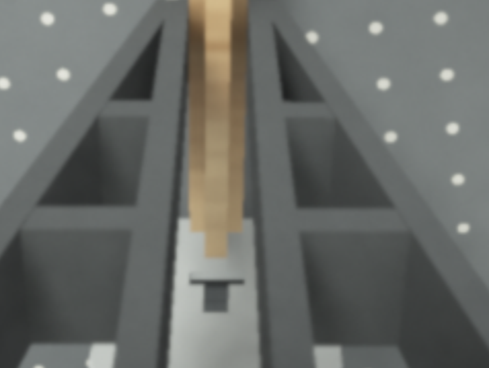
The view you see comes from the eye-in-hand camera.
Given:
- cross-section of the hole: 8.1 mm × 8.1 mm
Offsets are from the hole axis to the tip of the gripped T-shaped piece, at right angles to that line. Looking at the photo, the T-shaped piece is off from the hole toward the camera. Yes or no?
No

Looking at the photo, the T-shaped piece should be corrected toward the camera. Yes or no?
Yes

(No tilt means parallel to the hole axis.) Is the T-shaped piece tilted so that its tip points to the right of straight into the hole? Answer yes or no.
no
